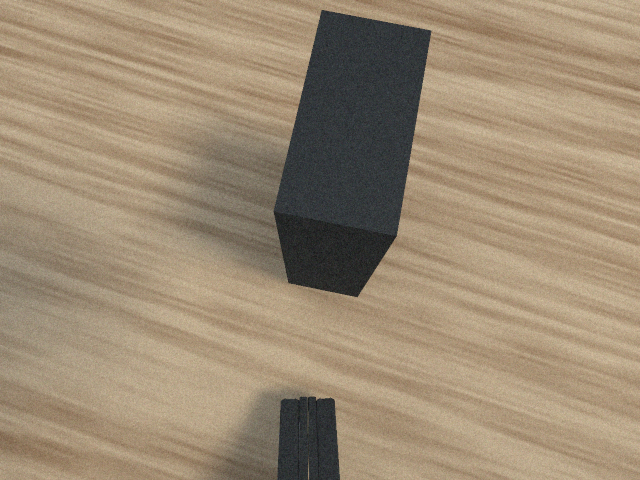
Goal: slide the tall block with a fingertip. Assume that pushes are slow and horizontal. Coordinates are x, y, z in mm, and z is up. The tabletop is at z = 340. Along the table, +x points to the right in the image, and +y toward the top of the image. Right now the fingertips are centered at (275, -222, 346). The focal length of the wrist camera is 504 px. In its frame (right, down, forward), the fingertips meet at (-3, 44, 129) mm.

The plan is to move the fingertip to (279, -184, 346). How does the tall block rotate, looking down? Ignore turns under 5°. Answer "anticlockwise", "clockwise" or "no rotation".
no rotation
